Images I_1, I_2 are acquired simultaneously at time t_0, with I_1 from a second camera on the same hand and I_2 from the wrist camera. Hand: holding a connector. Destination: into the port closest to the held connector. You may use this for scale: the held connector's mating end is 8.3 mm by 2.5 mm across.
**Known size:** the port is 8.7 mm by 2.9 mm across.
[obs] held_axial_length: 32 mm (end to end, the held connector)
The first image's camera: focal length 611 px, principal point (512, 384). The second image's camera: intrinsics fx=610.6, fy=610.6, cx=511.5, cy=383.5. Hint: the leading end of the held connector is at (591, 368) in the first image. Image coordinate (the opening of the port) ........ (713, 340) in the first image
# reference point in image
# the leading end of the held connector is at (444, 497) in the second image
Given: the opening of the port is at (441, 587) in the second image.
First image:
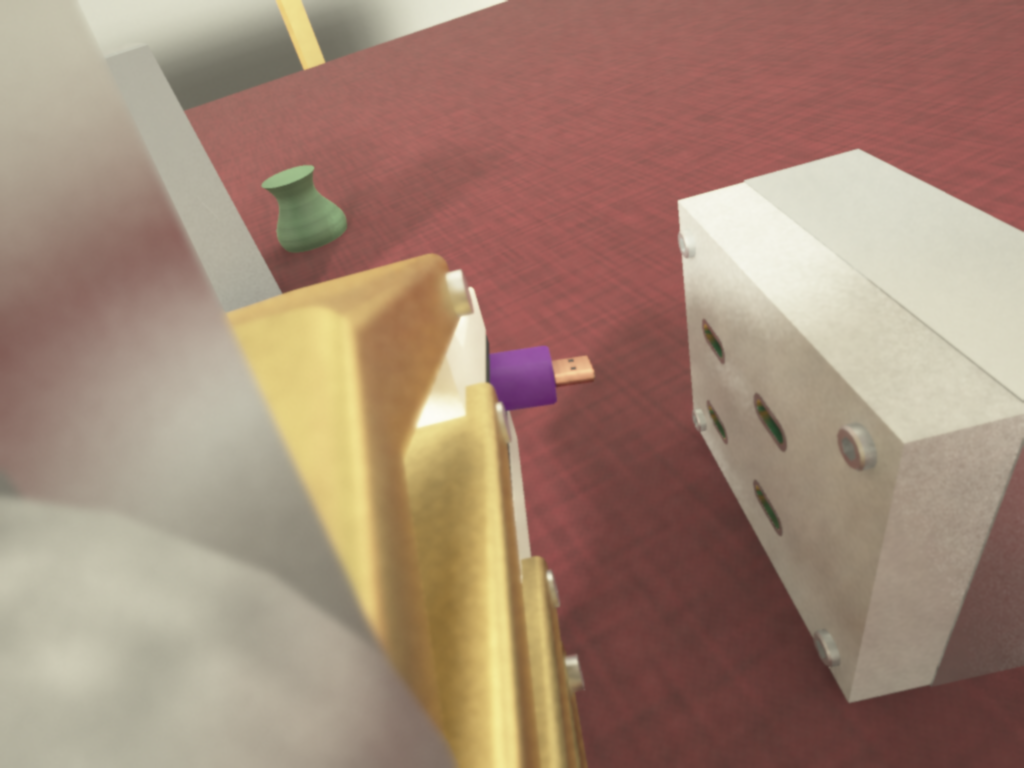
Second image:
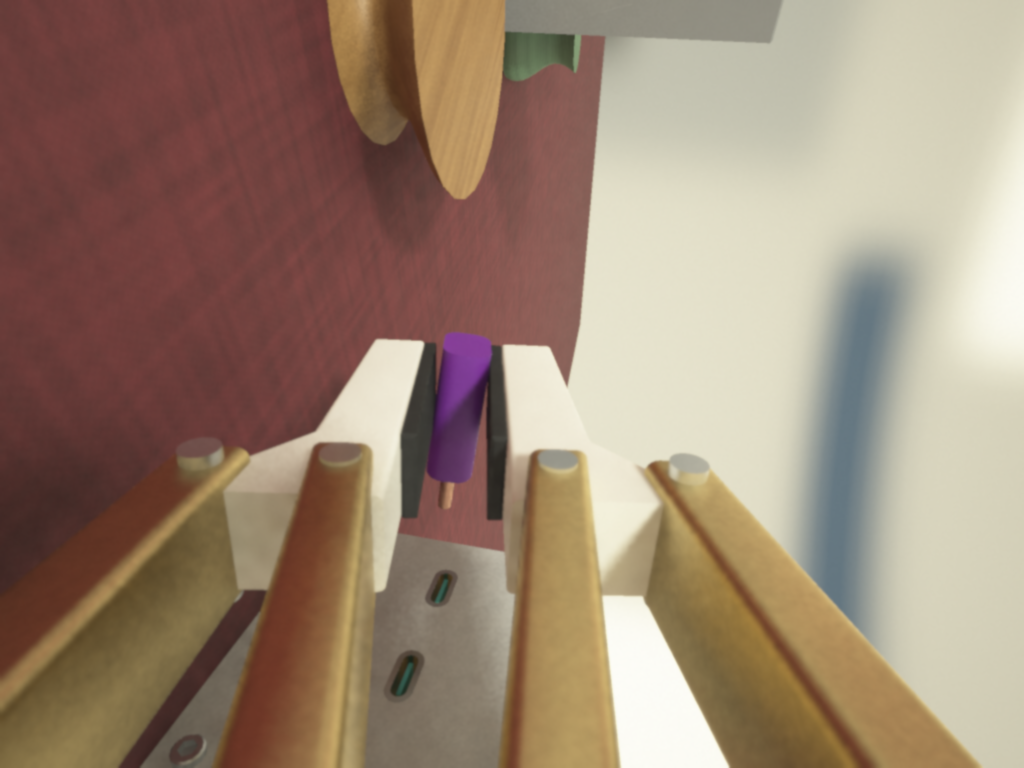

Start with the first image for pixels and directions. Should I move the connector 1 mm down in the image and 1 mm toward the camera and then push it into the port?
Not yet. Tilt the connector's tail end 6° down in the image, pivoting on its leading end. Twist it 13° clockwise, as seen from its tail end. Then make that move, and push it straight in.
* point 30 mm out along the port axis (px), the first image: (546, 384)
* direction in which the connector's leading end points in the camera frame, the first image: [0.99, -0.15, -0.03]
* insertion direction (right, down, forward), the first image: [0.97, -0.25, -0.05]
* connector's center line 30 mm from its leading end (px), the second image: (466, 353)
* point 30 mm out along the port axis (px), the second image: (443, 463)
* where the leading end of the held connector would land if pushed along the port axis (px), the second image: (443, 583)
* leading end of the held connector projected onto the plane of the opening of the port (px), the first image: (710, 336)
